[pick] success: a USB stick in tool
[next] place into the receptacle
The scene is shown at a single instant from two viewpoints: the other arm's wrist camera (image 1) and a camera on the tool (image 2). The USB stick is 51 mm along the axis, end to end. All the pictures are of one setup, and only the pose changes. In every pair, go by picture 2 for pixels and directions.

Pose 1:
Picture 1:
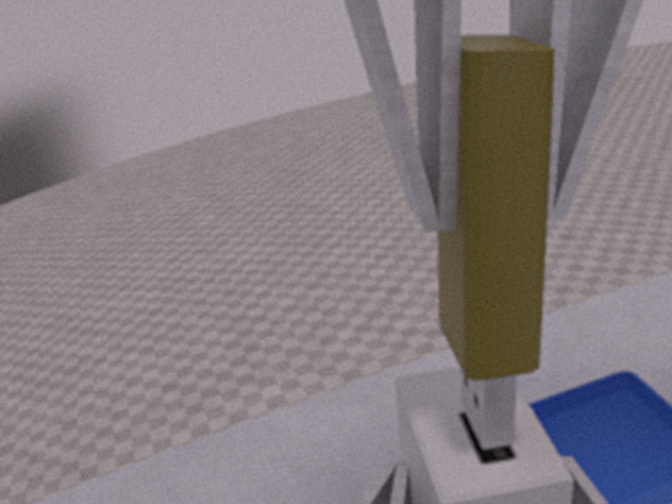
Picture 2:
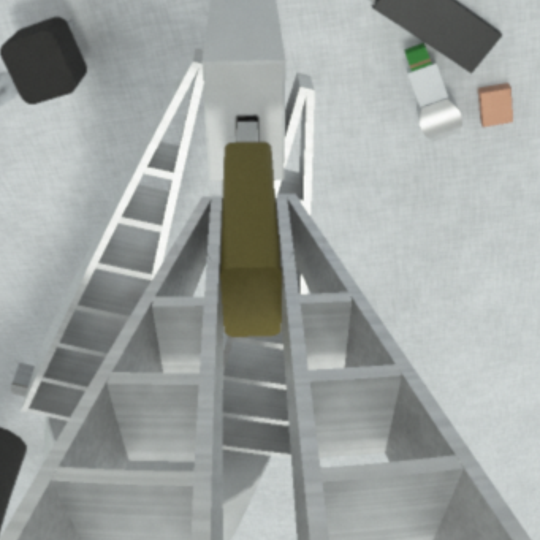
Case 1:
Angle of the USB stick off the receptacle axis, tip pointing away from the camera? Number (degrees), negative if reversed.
0
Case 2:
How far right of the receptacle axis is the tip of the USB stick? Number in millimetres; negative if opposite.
0

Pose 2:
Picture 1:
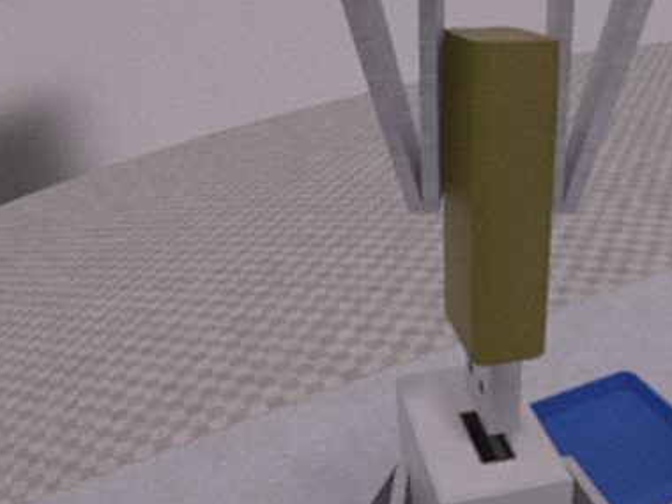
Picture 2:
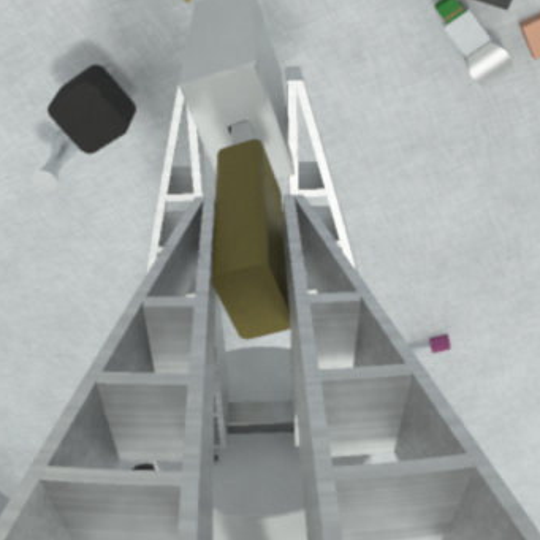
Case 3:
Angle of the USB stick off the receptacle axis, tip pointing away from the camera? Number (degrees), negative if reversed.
0
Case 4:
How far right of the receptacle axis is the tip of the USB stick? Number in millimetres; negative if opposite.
1
